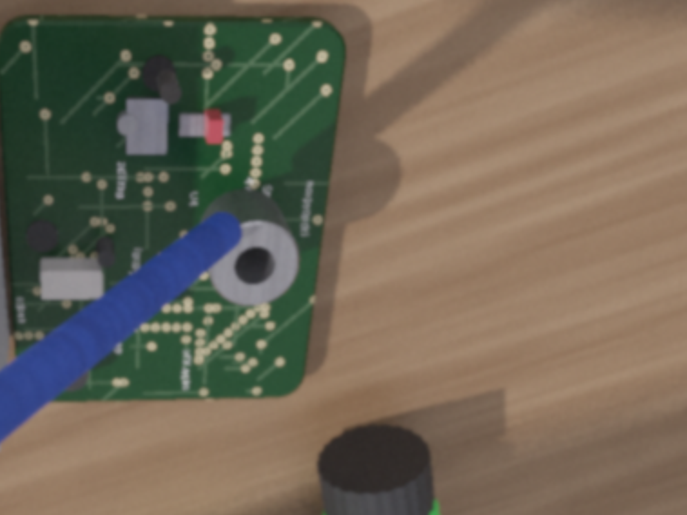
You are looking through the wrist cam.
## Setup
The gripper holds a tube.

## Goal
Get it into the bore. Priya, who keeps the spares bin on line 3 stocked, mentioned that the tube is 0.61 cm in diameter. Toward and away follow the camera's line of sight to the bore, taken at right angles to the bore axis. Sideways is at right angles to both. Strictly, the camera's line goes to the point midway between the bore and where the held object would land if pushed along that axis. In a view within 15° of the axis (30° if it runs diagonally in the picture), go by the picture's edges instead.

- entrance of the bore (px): (254, 265)
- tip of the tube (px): (223, 231)
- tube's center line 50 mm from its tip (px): (59, 359)
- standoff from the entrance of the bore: 2 mm
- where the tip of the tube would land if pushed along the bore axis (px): (222, 227)

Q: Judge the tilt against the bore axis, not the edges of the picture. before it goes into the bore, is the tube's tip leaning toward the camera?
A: no

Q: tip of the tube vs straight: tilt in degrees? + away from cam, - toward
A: +15°

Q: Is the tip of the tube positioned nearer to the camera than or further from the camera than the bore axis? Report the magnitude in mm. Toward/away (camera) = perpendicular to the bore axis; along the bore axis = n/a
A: nearer, 8 mm

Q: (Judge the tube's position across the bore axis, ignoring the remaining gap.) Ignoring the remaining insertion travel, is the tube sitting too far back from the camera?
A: No.

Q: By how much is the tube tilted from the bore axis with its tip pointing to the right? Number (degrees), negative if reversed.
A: 26

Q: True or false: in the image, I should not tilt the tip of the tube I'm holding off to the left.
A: False

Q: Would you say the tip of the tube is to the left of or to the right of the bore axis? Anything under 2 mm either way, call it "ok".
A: left

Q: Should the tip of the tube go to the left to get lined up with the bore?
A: no
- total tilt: 30°
